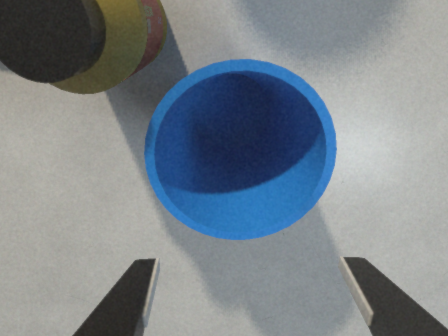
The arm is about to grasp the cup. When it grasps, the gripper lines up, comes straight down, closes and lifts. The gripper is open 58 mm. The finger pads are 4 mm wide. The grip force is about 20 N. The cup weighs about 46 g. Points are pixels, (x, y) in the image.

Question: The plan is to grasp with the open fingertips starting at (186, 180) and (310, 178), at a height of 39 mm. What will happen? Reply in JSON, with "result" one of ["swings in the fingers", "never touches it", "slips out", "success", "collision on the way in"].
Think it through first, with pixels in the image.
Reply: Way in: a finger hits the cup at (178, 217).
Answer: {"result": "collision on the way in"}
